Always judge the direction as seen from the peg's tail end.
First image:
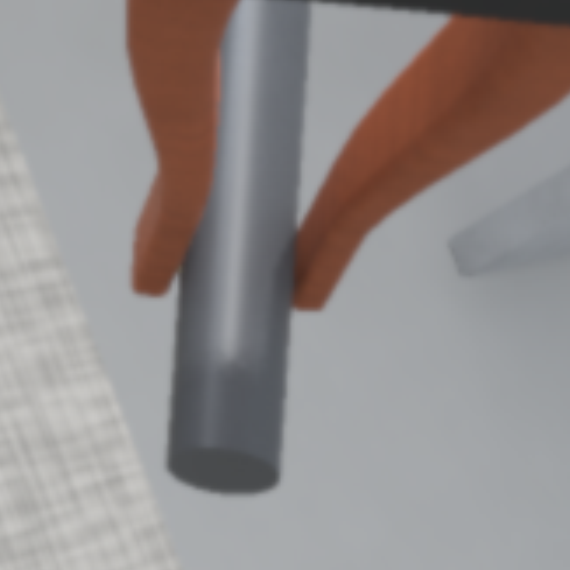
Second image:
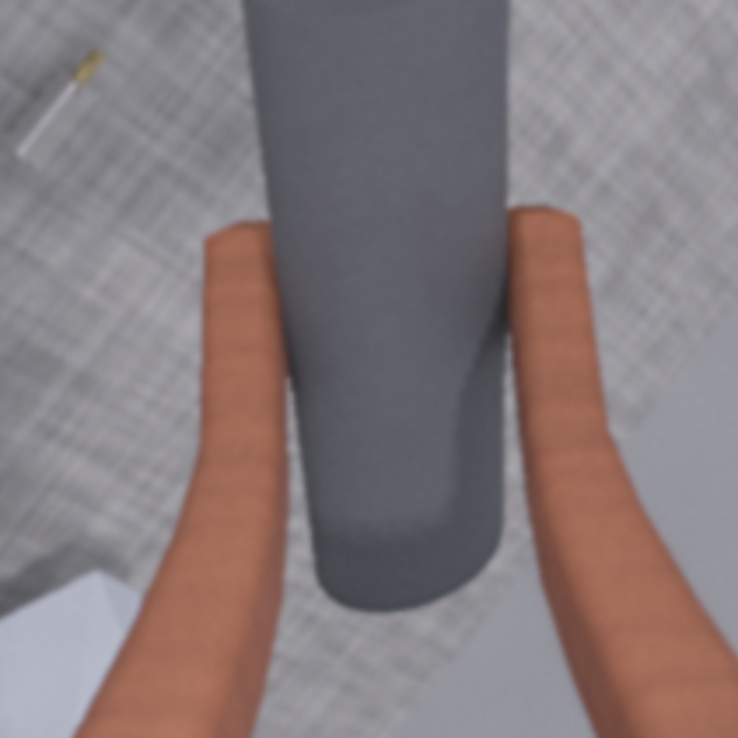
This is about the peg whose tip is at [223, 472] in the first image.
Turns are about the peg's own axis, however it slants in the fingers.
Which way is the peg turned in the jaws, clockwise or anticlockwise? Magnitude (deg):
anticlockwise, 26°
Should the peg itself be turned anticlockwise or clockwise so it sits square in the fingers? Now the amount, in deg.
clockwise, 26°
